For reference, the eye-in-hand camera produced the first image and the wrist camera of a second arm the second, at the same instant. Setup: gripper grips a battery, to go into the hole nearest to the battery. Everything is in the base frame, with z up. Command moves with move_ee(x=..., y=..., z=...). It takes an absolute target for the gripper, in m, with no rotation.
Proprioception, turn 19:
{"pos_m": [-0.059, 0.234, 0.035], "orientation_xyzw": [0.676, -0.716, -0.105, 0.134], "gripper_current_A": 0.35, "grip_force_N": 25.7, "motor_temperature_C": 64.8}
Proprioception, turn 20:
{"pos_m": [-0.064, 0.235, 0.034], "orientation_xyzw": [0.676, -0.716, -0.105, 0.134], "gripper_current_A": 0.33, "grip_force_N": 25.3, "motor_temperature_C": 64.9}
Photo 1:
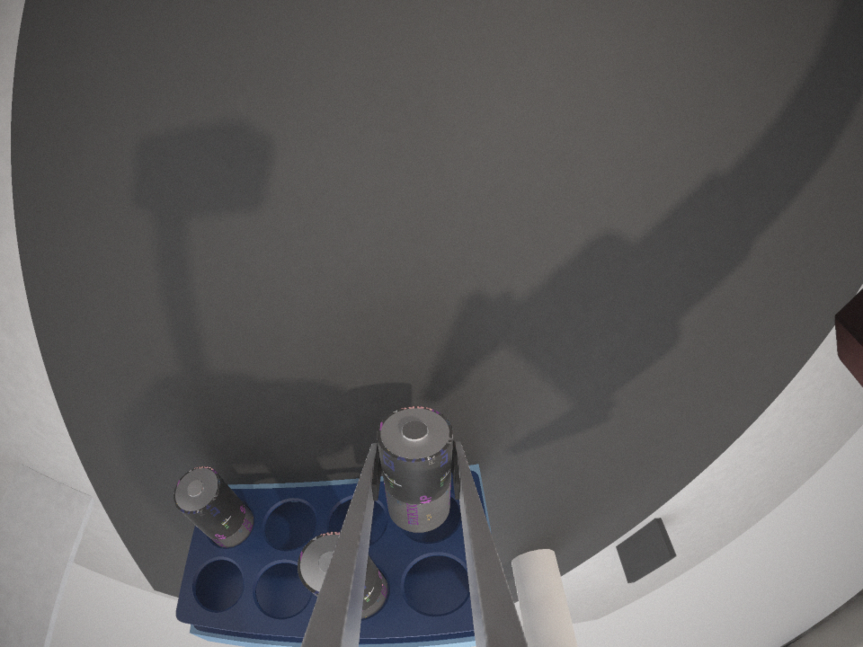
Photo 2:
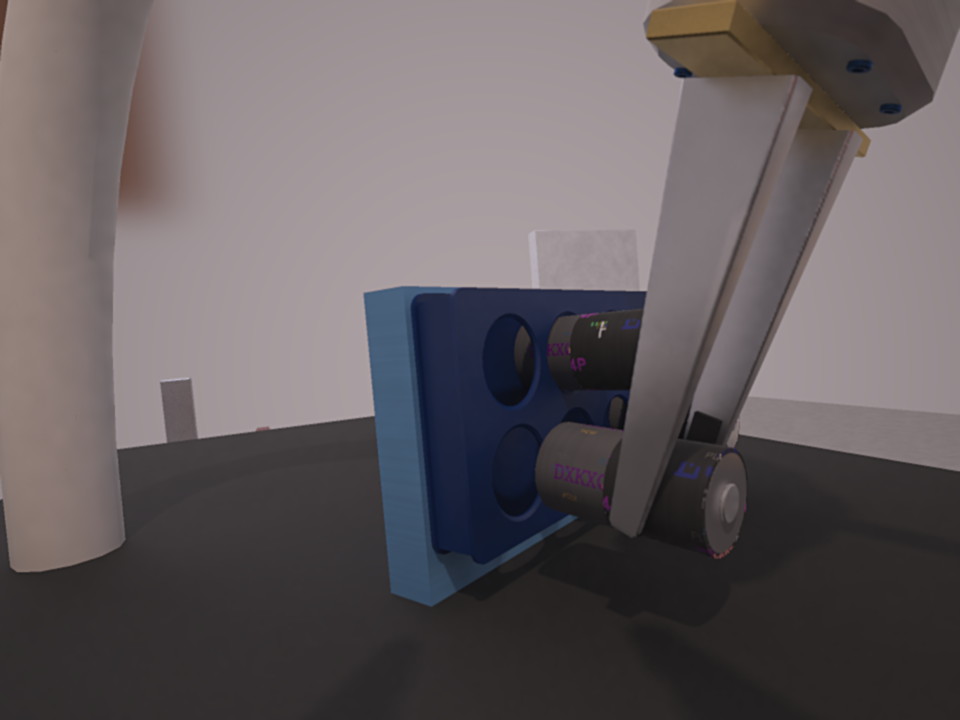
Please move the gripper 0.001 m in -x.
move_ee(x=-0.065, y=0.235, z=0.034)
